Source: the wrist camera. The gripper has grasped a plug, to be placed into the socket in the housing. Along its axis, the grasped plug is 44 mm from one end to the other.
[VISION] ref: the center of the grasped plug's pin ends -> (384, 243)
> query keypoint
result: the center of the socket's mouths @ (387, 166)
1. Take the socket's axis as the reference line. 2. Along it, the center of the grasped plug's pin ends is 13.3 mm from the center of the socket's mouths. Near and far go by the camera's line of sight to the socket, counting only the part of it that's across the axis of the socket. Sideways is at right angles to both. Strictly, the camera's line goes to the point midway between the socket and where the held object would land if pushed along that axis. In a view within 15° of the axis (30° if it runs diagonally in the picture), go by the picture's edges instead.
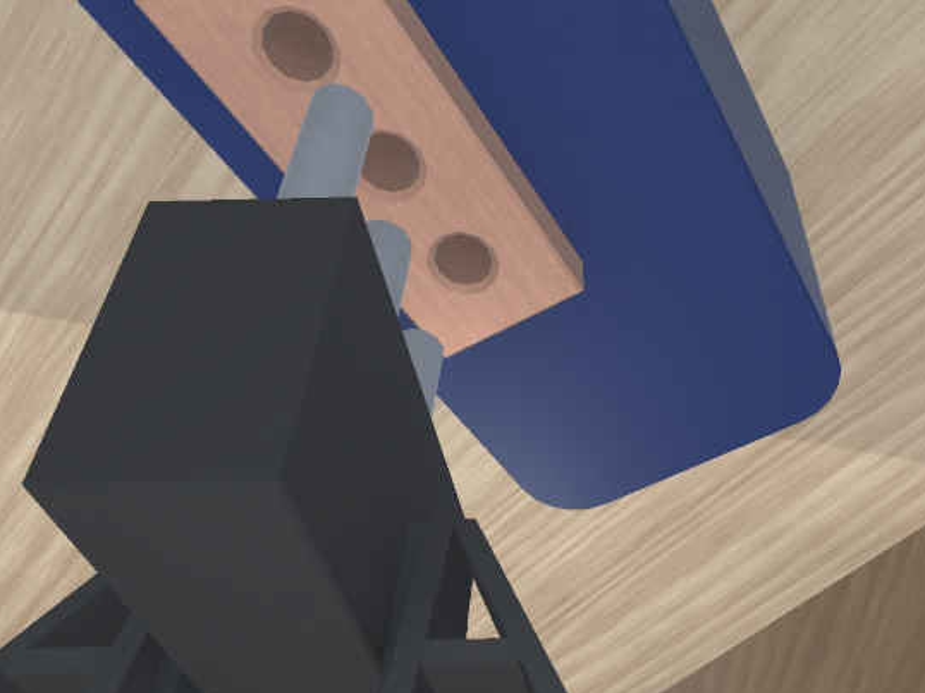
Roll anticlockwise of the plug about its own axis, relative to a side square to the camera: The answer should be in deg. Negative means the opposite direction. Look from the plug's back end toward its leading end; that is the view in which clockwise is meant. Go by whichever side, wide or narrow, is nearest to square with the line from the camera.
+25.8
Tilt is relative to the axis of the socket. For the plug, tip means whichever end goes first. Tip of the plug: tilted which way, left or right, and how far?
2.3° to the right
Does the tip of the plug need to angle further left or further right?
Further left
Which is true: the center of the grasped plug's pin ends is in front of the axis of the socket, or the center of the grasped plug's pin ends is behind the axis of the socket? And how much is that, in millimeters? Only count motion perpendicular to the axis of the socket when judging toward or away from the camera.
In front, 0.5 mm
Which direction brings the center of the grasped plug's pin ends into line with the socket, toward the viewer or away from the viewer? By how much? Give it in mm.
Away, 0.5 mm
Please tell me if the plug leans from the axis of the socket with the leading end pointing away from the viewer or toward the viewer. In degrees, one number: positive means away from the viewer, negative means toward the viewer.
-6.3
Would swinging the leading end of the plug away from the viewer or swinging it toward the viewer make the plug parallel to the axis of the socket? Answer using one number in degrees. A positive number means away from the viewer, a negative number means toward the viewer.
+6.3
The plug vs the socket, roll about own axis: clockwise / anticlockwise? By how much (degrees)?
Clockwise, 24.5°
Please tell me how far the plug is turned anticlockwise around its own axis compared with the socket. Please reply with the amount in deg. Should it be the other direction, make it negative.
-24.5
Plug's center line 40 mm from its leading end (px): (292, 626)
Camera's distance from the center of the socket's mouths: 11.3 cm
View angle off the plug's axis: 39.6°
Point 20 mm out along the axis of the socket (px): (364, 290)
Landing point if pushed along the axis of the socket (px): (398, 164)
